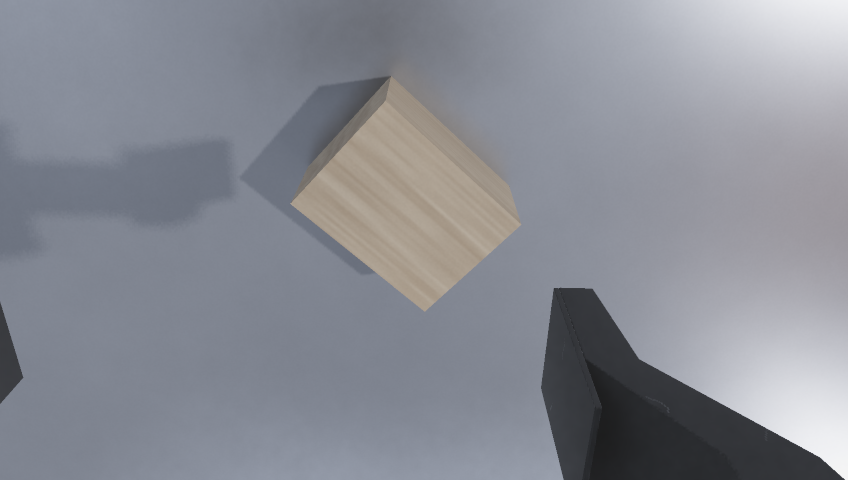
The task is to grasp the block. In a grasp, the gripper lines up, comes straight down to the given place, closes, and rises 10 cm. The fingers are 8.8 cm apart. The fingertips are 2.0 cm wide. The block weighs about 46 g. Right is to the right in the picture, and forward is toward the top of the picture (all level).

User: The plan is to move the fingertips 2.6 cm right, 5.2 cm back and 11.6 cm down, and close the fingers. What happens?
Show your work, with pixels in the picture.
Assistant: Open fingertips: [308, 269] and [553, 274]
Their height above the table: 0.8 cm
Way in: clear.
The fingers overlap it by 2.5 cm from their tips.
They only catch its edge, so the first finger pushes it aside.
Answer: A finger catches its edge, and pushes it aside.
